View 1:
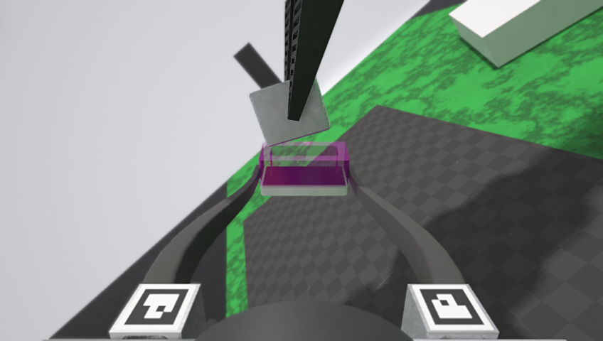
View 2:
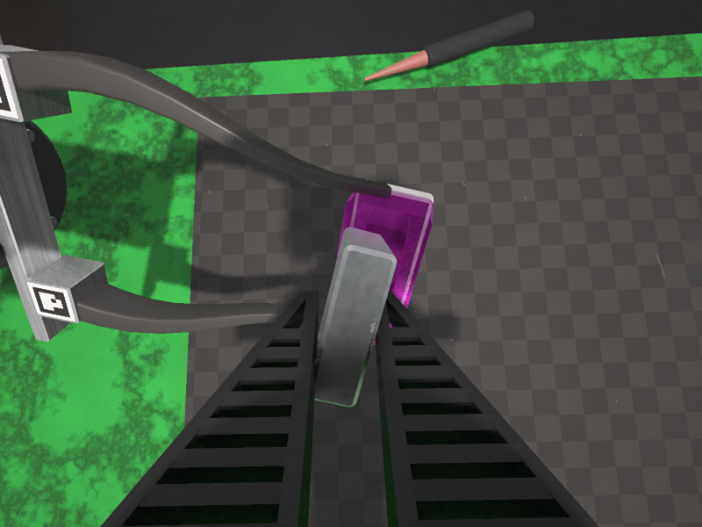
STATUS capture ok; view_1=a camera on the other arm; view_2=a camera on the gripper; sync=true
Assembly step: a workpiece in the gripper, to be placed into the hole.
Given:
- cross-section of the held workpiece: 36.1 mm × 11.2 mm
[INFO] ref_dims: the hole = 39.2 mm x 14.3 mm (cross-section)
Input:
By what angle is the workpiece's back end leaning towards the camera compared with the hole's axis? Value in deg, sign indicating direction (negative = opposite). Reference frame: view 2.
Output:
19

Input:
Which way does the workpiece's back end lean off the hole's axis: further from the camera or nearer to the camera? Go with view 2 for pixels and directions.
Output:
Nearer

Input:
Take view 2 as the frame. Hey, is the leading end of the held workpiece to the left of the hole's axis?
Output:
Yes

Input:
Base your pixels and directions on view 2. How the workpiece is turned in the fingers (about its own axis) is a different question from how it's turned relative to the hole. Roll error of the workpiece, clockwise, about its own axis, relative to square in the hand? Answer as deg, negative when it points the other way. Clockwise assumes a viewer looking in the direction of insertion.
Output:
15

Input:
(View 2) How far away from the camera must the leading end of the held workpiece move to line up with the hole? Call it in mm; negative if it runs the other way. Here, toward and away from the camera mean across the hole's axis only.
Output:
1.9

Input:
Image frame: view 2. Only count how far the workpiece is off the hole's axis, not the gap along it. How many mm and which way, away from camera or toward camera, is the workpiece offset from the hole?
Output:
1.9 mm toward the camera.

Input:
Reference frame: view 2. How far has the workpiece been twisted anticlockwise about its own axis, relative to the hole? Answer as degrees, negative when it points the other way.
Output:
-3

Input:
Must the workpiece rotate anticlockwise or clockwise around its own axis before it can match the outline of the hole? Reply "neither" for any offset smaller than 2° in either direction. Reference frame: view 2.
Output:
Anticlockwise

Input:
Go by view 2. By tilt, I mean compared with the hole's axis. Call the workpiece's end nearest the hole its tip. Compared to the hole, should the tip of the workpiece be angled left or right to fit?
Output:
Right.

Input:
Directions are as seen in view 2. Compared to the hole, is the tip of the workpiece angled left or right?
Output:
Left.
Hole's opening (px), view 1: (304, 150)
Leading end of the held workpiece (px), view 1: (299, 136)
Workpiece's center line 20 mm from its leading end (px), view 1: (287, 101)
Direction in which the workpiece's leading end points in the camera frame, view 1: [0.31, 0.91, 0.29]
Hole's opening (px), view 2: (372, 282)
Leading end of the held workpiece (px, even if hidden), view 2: (348, 290)
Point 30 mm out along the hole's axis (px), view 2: (353, 343)
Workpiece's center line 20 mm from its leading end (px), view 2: (349, 314)
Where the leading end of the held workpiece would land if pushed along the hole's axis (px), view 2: (356, 270)
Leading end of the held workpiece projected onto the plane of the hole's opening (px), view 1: (299, 155)
